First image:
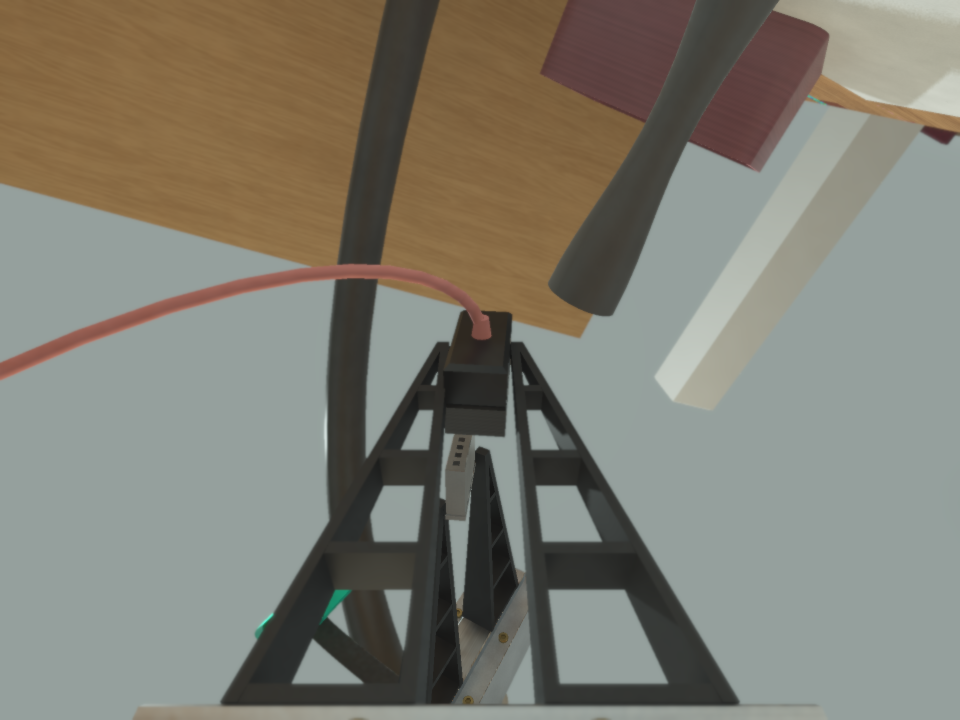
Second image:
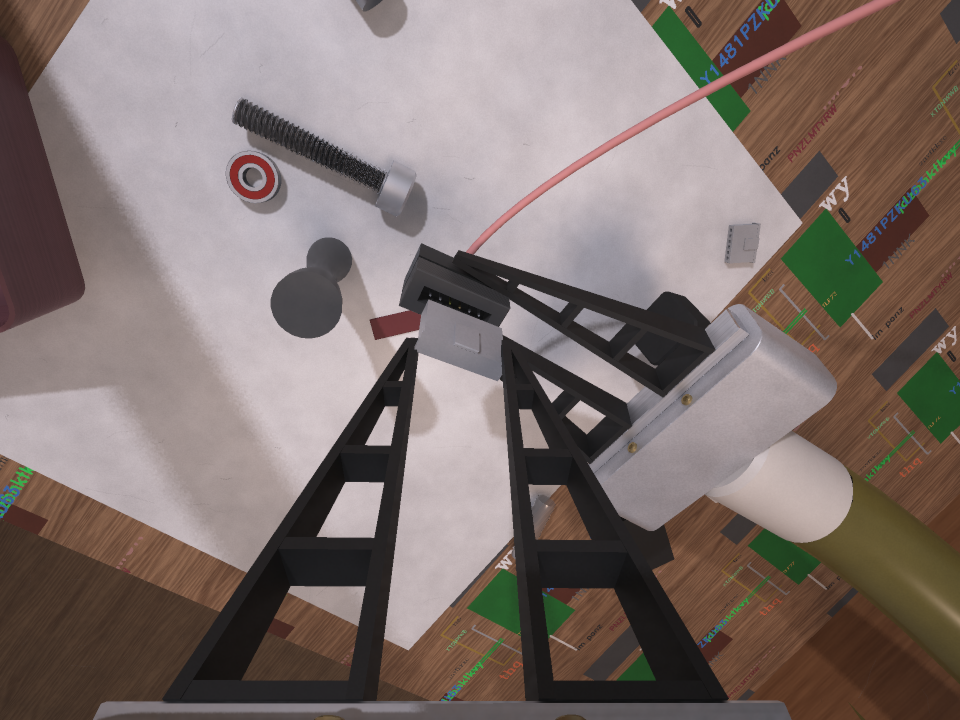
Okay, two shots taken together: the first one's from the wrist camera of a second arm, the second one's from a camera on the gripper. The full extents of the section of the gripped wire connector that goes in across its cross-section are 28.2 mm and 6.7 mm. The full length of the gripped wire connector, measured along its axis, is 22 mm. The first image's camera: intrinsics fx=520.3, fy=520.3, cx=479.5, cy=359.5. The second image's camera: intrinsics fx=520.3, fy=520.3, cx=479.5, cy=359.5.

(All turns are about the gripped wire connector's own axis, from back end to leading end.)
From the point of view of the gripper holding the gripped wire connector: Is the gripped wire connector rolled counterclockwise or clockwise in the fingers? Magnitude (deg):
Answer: Clockwise, 23°

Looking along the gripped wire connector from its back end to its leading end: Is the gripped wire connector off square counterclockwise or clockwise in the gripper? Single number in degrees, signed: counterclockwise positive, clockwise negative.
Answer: -23

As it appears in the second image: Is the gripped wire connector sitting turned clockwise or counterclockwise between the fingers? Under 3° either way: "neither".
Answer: Clockwise
